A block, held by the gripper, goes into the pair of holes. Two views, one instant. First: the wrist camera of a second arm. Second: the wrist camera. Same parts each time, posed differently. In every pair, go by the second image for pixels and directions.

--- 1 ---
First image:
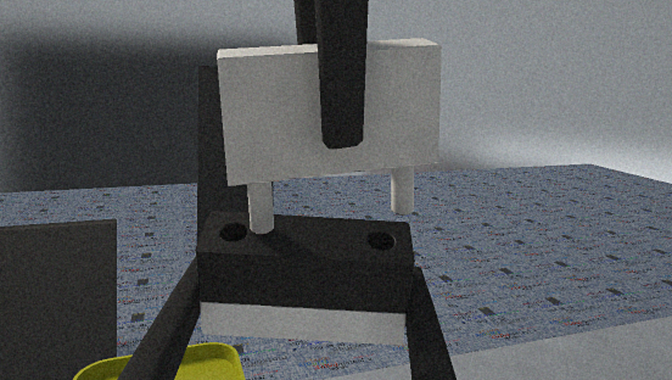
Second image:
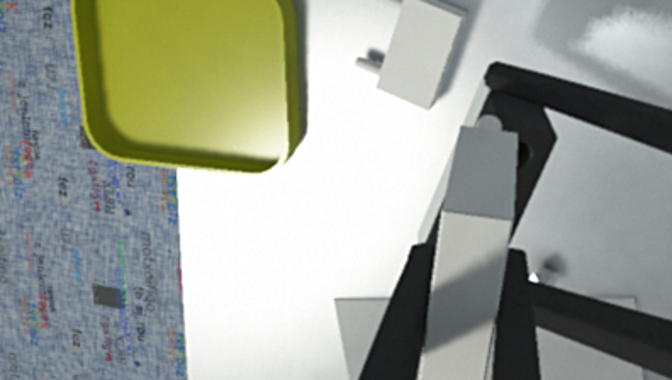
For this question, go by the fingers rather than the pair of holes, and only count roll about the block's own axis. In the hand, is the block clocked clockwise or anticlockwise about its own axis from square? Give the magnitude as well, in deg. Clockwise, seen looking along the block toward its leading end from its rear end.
Clockwise, 5°

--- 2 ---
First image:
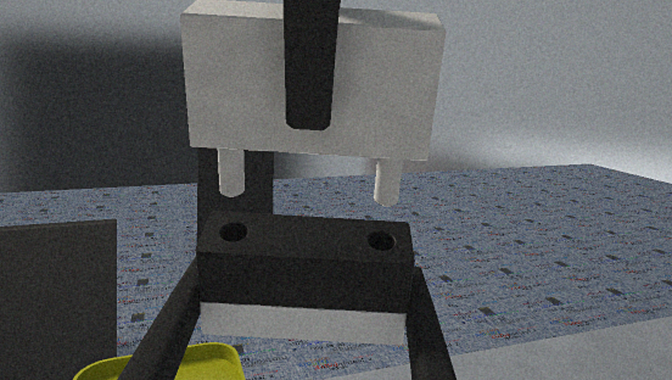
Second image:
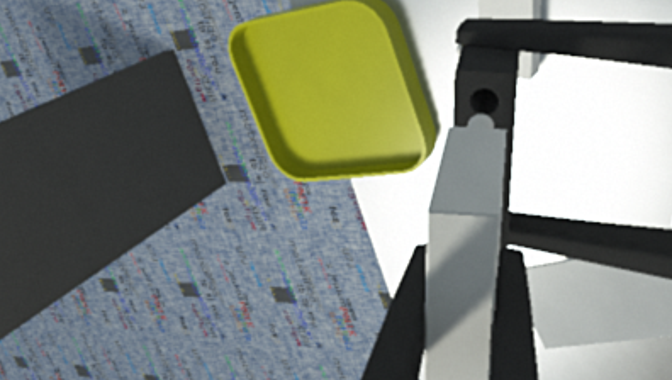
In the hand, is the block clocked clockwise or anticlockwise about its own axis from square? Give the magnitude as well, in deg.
0°

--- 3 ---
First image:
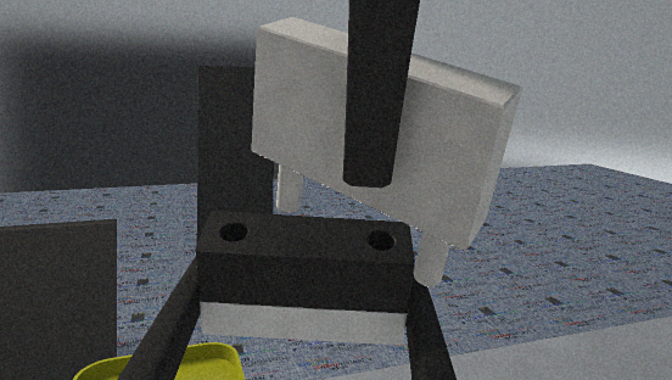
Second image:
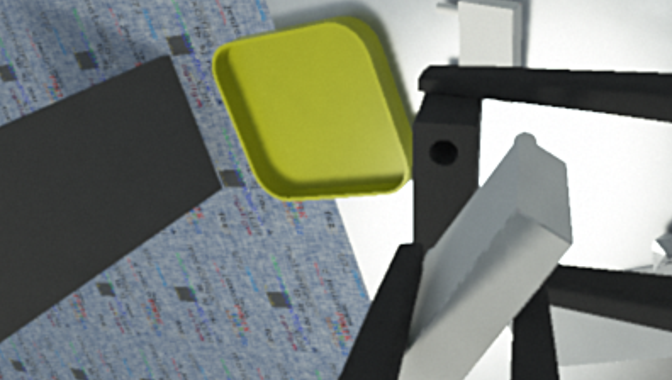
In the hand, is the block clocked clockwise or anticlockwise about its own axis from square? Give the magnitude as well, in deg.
Clockwise, 31°

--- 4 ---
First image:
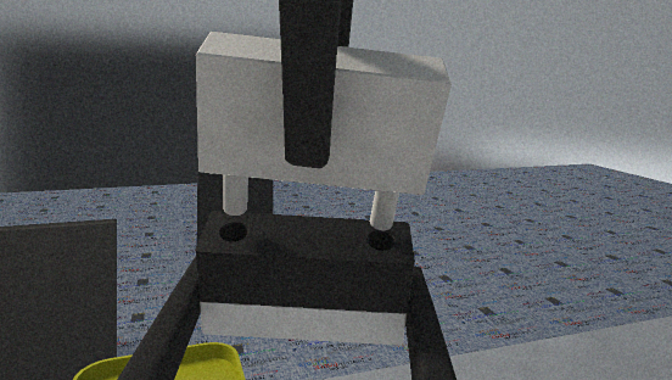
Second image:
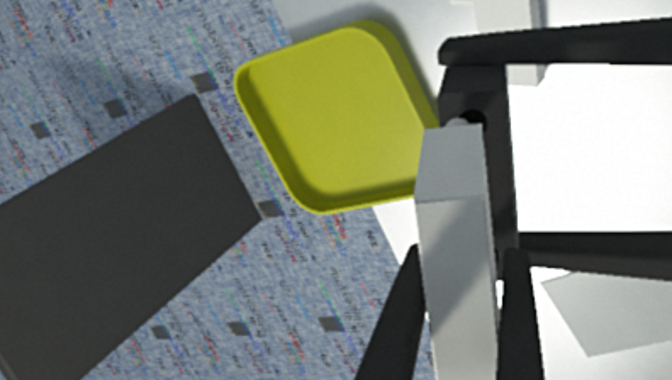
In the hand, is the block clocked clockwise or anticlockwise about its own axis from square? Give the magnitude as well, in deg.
Anticlockwise, 8°
